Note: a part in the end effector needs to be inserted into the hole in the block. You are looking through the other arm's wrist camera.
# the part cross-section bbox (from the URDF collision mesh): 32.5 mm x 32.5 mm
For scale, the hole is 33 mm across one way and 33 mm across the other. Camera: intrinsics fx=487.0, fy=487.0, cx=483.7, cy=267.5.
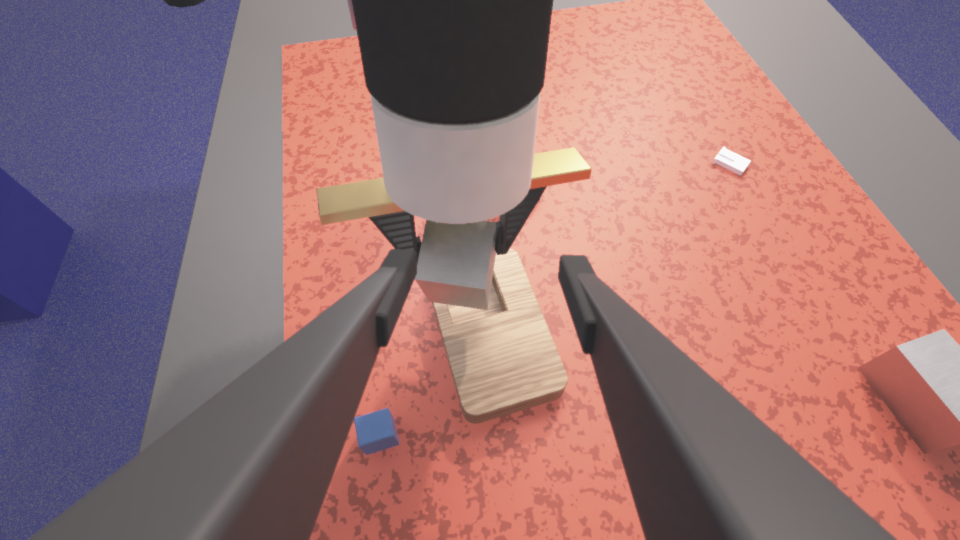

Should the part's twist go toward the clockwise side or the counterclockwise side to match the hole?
counterclockwise
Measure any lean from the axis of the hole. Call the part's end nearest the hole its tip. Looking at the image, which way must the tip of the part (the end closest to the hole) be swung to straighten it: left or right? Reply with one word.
left
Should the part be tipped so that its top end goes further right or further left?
right
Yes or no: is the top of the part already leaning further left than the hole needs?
yes
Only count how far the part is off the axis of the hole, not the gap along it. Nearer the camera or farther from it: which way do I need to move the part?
Farther from it.
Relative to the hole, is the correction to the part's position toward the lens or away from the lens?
Away from the lens
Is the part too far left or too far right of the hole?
left
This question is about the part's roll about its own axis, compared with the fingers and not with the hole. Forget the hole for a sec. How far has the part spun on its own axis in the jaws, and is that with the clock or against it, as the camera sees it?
23 degrees with the clock
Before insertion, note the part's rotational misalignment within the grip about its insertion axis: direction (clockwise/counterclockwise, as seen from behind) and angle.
Clockwise, 23°
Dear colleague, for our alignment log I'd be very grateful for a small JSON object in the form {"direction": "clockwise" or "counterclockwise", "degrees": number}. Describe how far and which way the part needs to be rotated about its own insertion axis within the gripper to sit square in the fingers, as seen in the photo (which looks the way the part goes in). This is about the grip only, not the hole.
{"direction": "counterclockwise", "degrees": 23}
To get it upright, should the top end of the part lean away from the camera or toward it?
away
